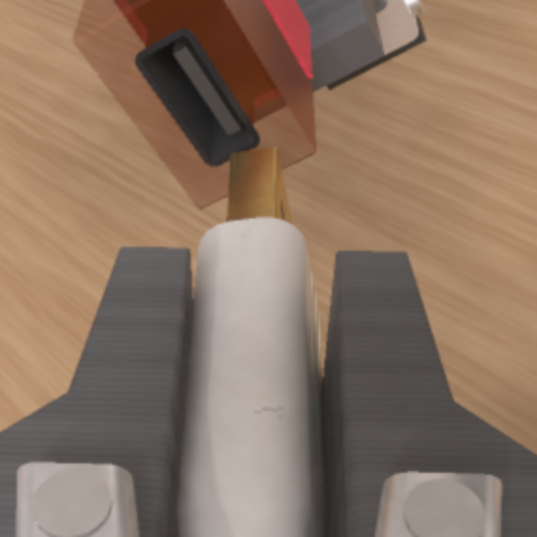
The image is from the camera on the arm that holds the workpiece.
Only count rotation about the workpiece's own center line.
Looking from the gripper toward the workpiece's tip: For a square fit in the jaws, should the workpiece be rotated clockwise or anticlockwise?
clockwise
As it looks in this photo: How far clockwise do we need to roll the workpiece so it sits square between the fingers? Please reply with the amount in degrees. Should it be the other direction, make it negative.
11
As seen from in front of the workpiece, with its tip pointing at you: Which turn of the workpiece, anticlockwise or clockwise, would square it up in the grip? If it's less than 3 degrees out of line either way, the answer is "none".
anticlockwise
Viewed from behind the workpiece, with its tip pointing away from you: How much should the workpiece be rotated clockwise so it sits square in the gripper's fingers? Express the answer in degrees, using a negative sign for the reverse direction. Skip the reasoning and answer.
11
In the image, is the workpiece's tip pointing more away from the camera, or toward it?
away
